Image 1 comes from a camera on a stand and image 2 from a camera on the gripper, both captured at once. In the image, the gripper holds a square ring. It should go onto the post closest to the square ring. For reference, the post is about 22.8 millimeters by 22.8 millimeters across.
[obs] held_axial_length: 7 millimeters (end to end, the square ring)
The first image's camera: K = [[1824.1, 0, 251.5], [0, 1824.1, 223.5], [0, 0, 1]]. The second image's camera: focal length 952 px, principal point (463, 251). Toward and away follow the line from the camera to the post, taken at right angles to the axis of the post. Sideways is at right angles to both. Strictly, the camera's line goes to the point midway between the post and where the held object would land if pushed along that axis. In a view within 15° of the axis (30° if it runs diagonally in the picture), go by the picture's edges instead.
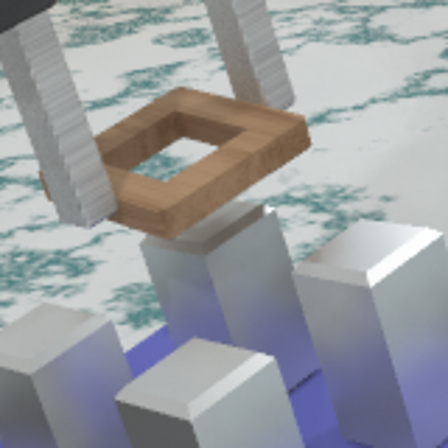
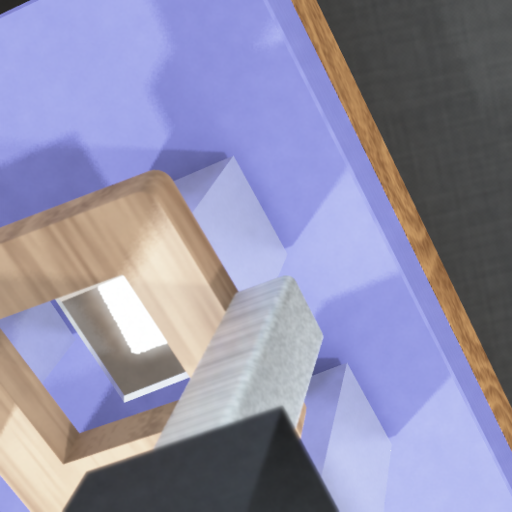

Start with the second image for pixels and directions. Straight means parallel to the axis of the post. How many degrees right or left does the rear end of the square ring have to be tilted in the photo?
4° left.

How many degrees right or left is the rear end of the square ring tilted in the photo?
4° right.

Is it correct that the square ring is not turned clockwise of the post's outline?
No

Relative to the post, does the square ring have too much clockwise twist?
Yes.

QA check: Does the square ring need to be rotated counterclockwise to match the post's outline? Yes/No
Yes

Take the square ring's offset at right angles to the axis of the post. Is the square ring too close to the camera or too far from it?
Too close

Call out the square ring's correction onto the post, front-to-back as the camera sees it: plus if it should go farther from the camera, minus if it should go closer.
+2 mm

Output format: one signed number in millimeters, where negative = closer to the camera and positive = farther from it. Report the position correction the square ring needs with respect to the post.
2

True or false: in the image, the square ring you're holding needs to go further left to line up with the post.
False

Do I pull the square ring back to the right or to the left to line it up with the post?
right

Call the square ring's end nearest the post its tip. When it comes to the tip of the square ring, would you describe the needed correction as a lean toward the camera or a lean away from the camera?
Away
